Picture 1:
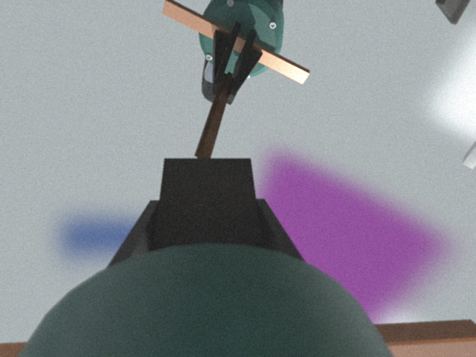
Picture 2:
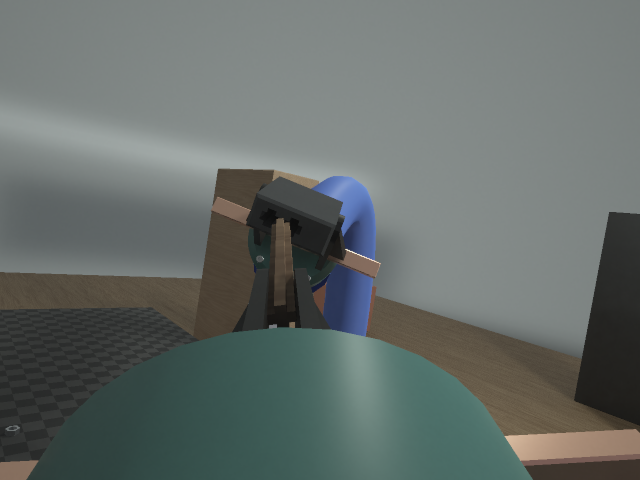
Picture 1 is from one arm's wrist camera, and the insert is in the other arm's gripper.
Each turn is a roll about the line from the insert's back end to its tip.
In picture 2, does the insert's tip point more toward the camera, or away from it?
away
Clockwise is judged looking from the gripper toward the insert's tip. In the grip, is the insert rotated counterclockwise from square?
yes
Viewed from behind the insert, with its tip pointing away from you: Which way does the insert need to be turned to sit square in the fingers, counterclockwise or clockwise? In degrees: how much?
clockwise, 7°
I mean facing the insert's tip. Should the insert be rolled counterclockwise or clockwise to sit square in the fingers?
counterclockwise
